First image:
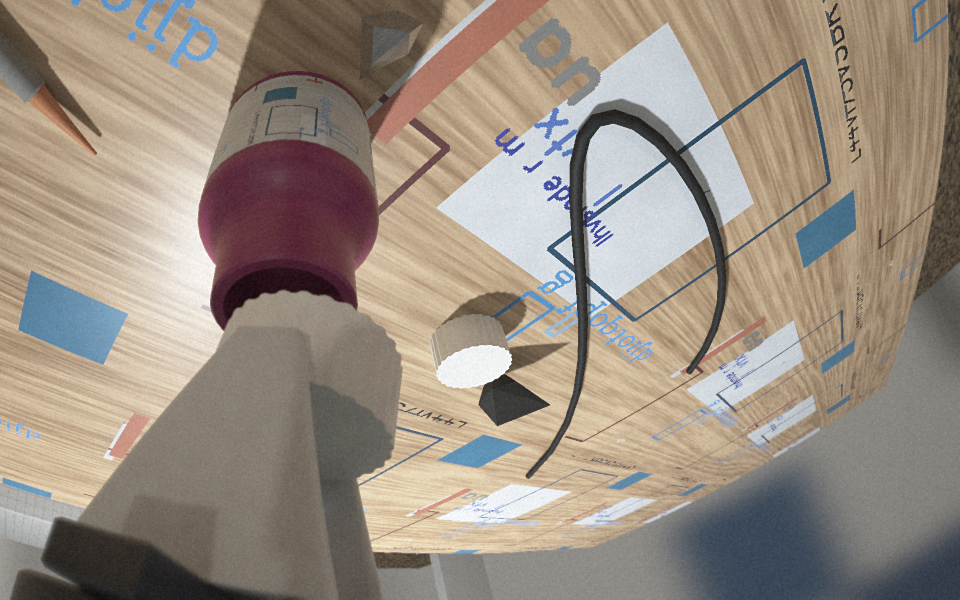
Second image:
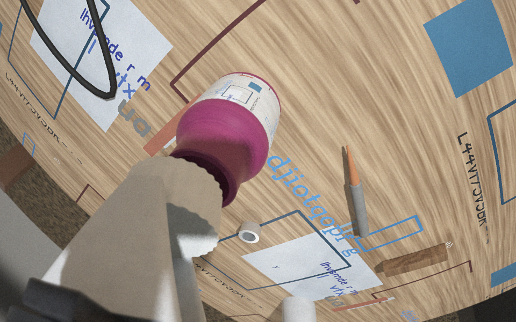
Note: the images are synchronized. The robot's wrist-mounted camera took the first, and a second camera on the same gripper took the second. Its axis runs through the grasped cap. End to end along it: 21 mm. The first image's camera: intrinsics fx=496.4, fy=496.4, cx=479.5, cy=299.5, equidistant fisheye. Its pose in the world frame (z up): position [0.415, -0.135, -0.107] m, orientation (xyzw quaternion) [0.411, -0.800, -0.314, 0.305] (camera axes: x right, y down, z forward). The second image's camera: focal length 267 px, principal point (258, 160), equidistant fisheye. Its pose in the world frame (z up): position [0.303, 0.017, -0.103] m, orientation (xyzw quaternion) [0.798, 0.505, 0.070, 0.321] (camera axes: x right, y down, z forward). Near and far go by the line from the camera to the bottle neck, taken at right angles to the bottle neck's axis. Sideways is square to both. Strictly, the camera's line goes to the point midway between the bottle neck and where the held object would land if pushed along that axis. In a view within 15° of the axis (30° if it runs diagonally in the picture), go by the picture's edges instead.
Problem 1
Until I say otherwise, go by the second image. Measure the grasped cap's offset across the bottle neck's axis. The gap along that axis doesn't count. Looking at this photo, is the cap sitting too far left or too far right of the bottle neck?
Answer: It's sitting too far left.

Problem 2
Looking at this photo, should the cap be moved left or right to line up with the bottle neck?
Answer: It should be moved right.
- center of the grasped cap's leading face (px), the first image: (312, 358)
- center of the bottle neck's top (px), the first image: (283, 311)
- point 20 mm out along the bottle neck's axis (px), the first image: (282, 380)
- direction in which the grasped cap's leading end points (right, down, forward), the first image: [-0.01, -0.69, 0.72]
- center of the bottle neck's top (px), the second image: (198, 182)
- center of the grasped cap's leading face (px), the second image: (173, 192)
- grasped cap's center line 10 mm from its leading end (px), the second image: (169, 210)
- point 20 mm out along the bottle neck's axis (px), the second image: (180, 212)
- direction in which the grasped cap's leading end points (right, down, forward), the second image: [-0.01, -0.69, 0.72]
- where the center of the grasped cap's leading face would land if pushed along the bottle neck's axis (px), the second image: (185, 174)
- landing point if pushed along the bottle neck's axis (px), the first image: (311, 316)
